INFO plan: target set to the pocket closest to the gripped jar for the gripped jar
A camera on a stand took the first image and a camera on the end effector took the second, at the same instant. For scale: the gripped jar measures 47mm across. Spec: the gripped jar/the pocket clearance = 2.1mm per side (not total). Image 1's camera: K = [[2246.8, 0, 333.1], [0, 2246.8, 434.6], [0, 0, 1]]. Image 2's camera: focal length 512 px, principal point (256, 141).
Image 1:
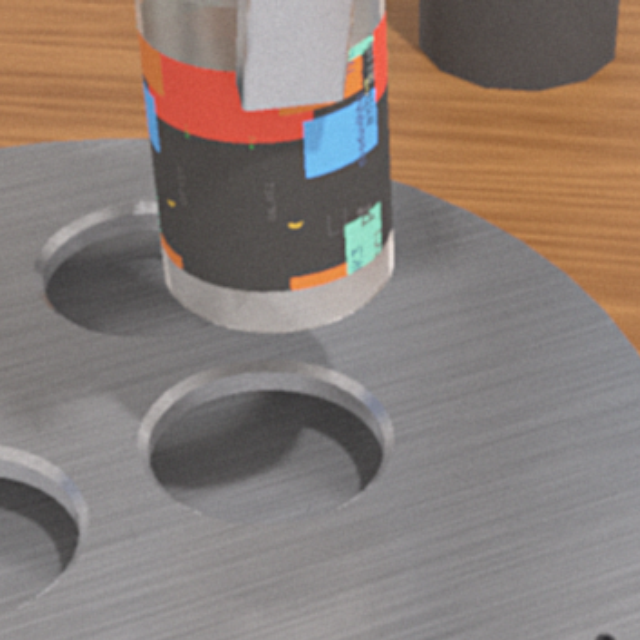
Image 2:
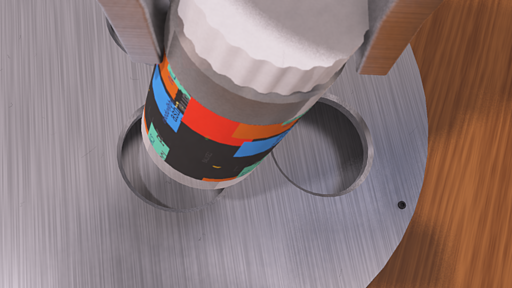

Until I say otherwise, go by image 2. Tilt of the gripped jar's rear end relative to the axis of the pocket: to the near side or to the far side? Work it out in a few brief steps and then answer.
Bottom at (204, 130)
50 mm back along its center line: (240, 63)
If it were straight, that would be at (234, 67)
The difference has a component of 6.2 px to the far side
At about 2.98 px/mm, that's 6.2 / 2.98 = 2.1 mm
Its rear end leans asin(2.1 / 50) = 2° that way, so its bottom points to the near side
Answer: Far side
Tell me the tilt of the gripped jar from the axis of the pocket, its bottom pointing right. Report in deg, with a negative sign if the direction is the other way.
-1
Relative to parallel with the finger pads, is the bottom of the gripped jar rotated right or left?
Left
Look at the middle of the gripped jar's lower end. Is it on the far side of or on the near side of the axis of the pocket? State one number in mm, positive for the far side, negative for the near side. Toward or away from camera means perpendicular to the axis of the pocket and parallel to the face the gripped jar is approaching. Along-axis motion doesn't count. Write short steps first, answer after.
Image 2: bottom at (204, 130), pocket at (180, 152)
Image 1: bottom at (279, 271), pocket at (265, 438)
Let g be the gap along the axis, d the offset away from image 2's camera, and s the offset to the right in image 2
s ≈ 5.4 mm
In image 2 it looks 10.8 mm out along the axis: 0.35 g + 0.94 d - 0.03 s = 10.8
In image 1 it looks 34.2 mm out along the axis: 0.77 g + 0.08 d + 0.64 s = 34.2
Solving: g = 40.3 mm, d = -3.3 mm
Answer: -3.3
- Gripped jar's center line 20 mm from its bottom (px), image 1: (273, 188)
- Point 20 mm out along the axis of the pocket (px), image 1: (263, 365)
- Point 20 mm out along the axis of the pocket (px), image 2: (186, 136)
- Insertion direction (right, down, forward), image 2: [-0.27, 0.34, 0.90]
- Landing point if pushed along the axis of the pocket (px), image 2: (188, 163)
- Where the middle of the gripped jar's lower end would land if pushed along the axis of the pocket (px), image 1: (283, 423)
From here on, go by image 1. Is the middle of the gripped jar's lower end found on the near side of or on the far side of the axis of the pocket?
Far side
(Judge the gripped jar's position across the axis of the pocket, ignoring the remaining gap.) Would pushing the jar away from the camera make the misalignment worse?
Yes
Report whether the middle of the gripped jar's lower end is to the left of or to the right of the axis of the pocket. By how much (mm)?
Right, 3.9 mm
